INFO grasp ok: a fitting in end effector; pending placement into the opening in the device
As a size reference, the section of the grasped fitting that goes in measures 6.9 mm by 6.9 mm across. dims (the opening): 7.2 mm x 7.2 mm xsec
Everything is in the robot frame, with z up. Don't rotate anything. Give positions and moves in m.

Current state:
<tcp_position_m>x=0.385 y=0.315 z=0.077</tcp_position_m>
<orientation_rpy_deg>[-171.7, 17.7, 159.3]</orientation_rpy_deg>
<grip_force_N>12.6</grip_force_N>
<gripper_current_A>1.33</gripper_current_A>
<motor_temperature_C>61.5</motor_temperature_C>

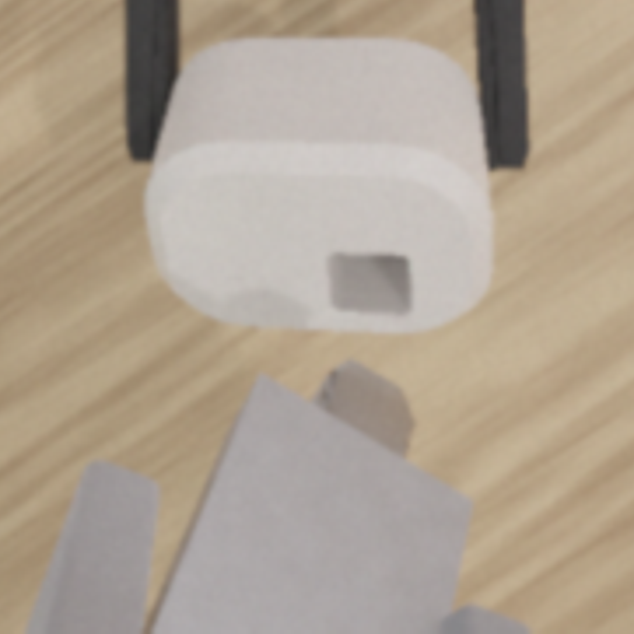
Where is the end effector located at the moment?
x=0.385 y=0.315 z=0.077
